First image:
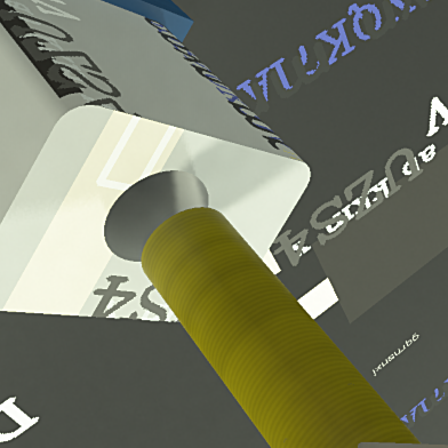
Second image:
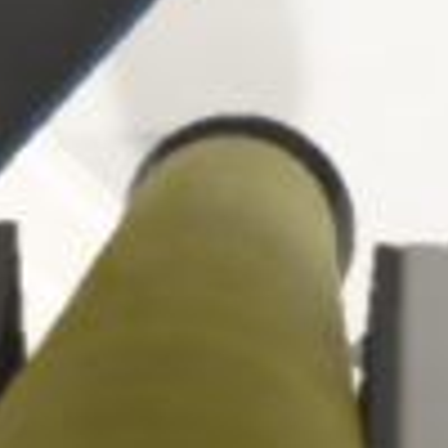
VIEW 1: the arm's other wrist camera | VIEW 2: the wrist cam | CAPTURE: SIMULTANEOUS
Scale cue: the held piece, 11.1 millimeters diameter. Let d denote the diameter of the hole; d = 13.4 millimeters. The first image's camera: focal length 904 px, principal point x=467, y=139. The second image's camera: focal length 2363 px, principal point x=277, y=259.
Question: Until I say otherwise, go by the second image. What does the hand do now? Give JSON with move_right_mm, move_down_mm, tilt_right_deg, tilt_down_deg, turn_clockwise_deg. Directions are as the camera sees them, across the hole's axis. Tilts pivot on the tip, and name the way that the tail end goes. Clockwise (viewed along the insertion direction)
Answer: {"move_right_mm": 0.2, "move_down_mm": 0.4, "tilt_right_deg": 0, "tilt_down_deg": 0, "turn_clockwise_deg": 0}
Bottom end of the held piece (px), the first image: x=186, y=246
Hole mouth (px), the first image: x=158, y=216
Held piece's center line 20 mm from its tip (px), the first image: x=272, y=354
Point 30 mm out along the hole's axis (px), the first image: x=285, y=377
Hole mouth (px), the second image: x=237, y=232
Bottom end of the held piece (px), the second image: x=230, y=240
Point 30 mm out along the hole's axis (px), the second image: x=219, y=313
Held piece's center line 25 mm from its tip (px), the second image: x=214, y=311
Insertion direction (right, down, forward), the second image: [0.01, -0.13, 0.99]
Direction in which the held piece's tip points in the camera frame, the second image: [0.01, -0.13, 0.99]
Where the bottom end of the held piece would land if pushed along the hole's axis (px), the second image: x=233, y=225
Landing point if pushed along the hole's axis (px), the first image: x=160, y=214

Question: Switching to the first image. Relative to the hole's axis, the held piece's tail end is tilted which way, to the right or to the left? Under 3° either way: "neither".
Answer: neither
